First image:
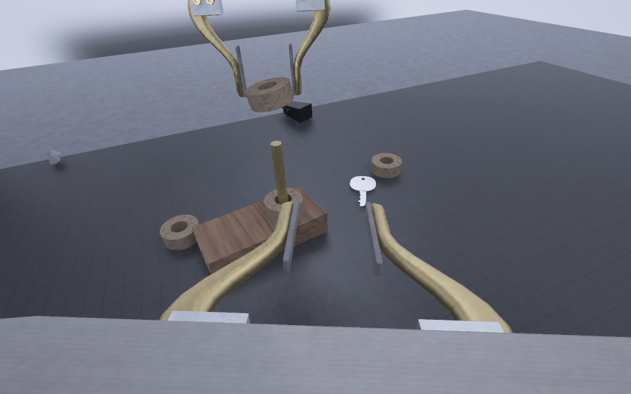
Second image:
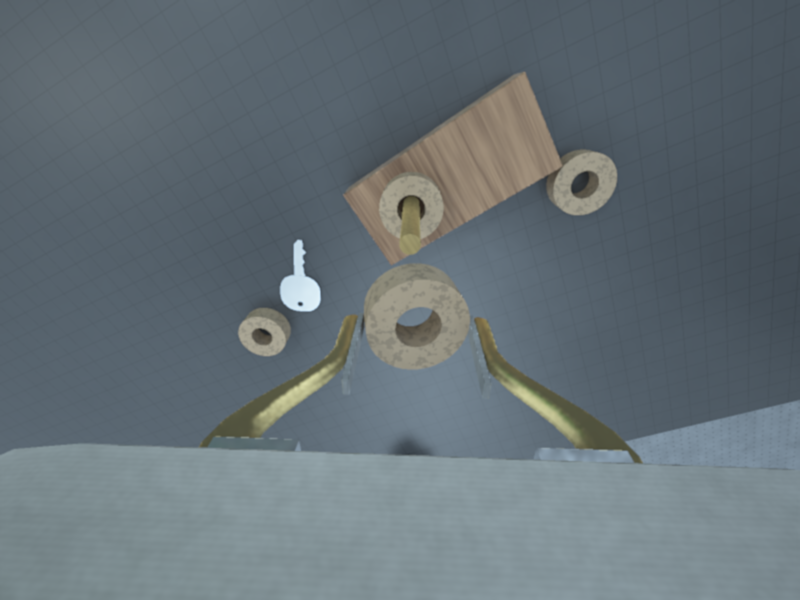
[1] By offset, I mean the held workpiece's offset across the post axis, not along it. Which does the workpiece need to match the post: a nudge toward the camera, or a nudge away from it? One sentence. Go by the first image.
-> It needs a nudge toward the camera.

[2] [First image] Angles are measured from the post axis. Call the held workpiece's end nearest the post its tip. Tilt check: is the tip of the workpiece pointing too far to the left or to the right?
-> right

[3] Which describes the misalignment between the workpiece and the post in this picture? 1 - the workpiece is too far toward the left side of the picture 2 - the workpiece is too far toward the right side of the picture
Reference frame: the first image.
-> 2

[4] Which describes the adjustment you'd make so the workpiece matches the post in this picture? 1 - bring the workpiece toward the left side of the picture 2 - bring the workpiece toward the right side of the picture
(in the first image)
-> 1

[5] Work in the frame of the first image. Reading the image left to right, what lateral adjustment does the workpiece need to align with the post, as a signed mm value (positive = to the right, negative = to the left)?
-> -1.2 mm
